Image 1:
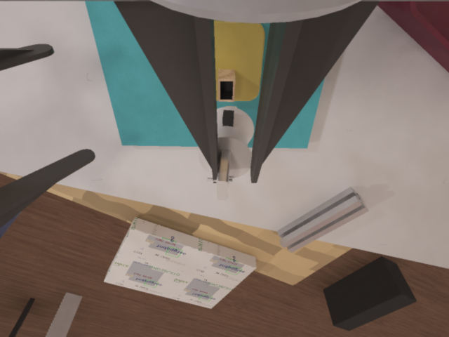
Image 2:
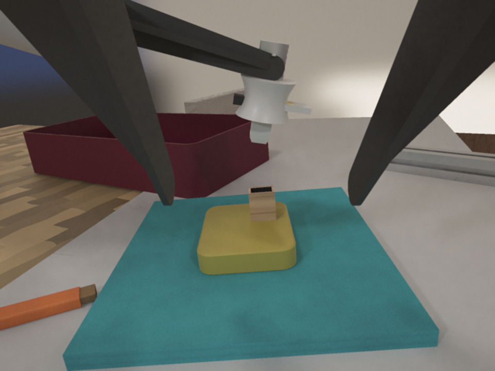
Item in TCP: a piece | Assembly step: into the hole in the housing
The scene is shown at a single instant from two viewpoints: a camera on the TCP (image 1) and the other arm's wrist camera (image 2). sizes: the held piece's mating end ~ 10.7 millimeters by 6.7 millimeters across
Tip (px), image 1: [231, 111]
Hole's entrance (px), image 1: [226, 90]
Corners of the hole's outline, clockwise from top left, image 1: [219, 80], [233, 81], [232, 99], [219, 99]
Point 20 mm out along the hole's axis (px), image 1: [226, 104]
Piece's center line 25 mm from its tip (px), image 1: [227, 144]
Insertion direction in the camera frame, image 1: [0.00, -0.62, 0.78]
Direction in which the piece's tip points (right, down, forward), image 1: [0.09, -0.78, 0.62]
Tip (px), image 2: [258, 141]
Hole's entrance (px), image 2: [261, 189]
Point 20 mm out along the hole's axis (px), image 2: [258, 156]
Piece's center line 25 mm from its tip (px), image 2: [265, 96]
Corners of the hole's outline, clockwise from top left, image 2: [250, 188], [271, 186], [272, 191], [250, 193]
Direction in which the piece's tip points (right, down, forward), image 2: [-0.14, 0.90, 0.41]
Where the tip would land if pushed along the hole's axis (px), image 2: [261, 188]
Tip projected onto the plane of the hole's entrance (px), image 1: [230, 91]
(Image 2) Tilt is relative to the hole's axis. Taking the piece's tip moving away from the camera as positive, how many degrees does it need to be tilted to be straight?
-5°
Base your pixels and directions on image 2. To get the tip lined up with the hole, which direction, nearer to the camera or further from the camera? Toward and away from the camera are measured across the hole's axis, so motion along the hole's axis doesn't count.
Nearer
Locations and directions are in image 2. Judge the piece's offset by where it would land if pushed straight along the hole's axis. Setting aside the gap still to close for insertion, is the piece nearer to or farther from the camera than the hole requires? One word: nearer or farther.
farther
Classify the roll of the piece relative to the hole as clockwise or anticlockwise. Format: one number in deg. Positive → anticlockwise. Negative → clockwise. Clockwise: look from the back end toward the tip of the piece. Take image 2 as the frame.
0
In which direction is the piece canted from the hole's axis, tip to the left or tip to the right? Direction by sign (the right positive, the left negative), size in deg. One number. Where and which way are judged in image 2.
-13
